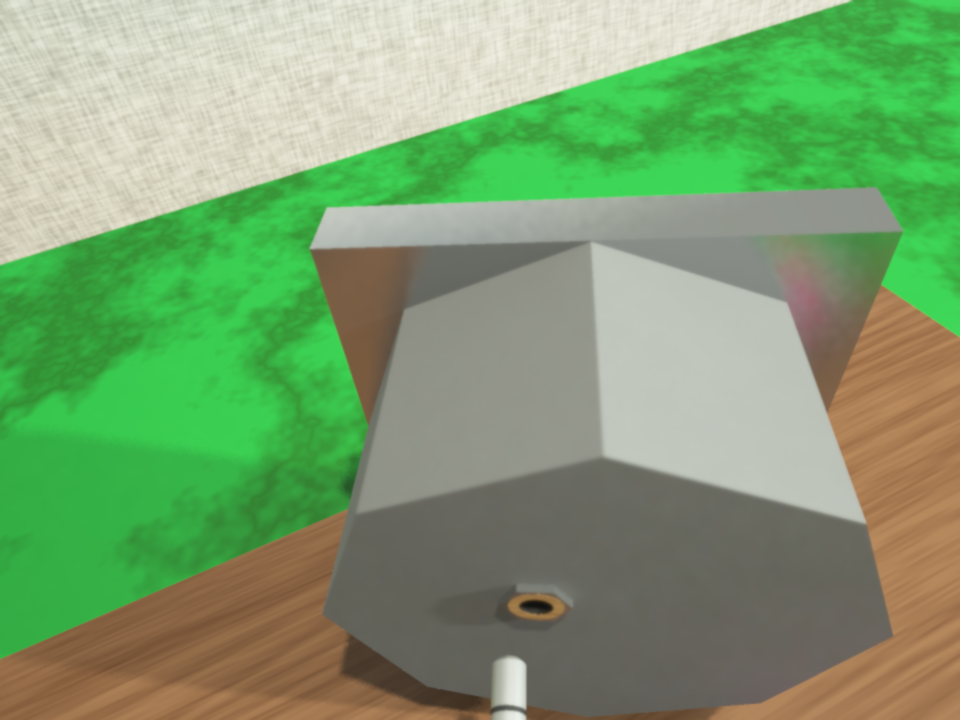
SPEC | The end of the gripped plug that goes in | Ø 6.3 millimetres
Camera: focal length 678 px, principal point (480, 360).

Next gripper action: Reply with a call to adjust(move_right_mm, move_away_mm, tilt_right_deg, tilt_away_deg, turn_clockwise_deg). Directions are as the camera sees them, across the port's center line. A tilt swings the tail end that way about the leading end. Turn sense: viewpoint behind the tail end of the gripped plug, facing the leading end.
adjust(4.8, -3.2, -2, 2, 0)

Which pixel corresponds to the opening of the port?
(536, 607)

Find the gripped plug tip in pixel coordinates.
(509, 660)

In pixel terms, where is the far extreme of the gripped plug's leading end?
(509, 665)

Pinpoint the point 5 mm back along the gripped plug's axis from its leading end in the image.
(508, 688)

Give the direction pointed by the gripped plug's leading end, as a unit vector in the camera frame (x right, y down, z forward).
[0.05, -0.69, 0.72]

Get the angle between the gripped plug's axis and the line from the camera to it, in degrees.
67°

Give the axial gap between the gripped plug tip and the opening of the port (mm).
9.3 mm

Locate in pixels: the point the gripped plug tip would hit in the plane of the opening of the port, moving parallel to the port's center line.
(511, 612)

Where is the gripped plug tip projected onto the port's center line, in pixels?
(535, 655)

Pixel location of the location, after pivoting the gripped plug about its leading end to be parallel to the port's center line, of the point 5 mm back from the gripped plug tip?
(507, 688)

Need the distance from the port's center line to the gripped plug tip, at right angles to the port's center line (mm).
5.8 mm
